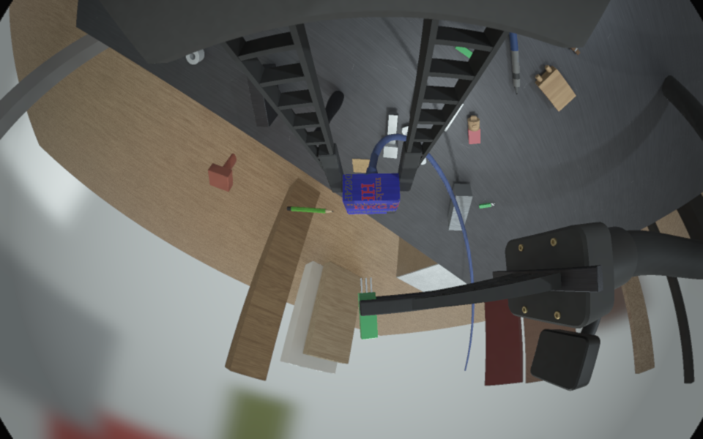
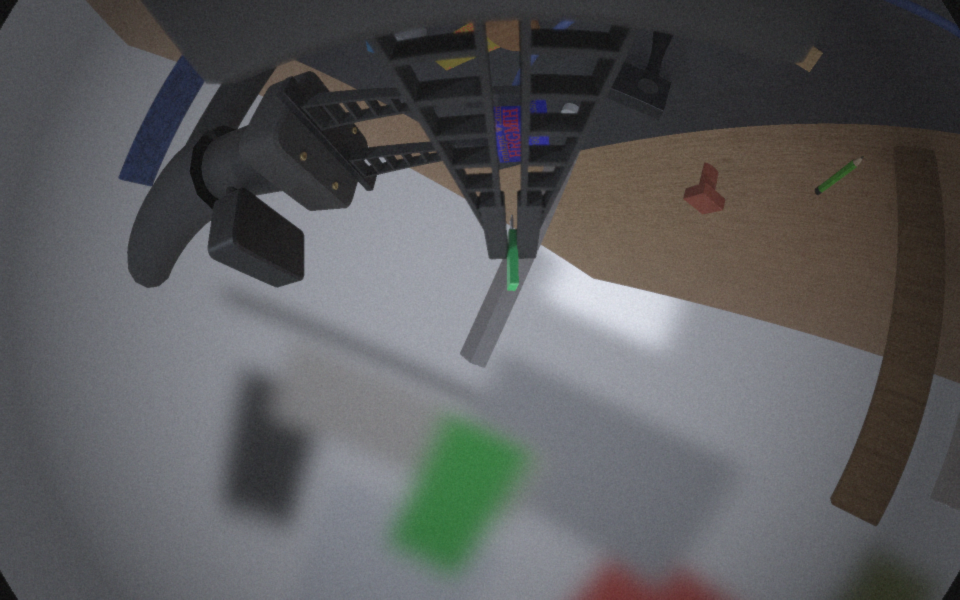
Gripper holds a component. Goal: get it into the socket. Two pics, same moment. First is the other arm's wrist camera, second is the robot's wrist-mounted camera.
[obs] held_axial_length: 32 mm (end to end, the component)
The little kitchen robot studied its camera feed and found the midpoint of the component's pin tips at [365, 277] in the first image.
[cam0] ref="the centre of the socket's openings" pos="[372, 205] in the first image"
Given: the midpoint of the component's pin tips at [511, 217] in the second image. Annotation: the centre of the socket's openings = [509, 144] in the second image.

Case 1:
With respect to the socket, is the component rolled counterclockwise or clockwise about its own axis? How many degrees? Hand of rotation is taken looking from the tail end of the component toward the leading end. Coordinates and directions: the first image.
14° clockwise
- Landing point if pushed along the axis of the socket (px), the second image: [510, 149]
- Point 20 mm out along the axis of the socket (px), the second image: [509, 178]
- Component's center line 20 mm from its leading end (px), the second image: [512, 259]
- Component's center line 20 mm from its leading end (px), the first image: [367, 315]
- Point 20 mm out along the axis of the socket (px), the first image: [373, 242]
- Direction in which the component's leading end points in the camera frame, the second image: [0.02, -0.96, 0.28]
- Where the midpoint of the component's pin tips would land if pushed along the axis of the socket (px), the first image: [365, 206]
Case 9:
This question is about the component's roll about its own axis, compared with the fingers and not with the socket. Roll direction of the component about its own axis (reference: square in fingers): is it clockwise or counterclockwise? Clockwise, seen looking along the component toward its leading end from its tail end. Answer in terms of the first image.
Clockwise
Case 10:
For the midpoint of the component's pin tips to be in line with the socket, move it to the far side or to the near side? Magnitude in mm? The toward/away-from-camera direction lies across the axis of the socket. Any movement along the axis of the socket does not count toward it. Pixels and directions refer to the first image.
0 mm
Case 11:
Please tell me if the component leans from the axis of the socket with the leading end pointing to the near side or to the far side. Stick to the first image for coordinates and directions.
Near side
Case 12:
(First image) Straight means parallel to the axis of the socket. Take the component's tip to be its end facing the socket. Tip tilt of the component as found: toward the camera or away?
As found, the tip is tilted 2° toward the camera.
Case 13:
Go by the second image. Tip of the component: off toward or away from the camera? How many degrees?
Away, 3°
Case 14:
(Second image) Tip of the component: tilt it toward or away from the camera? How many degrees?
Toward, 3°
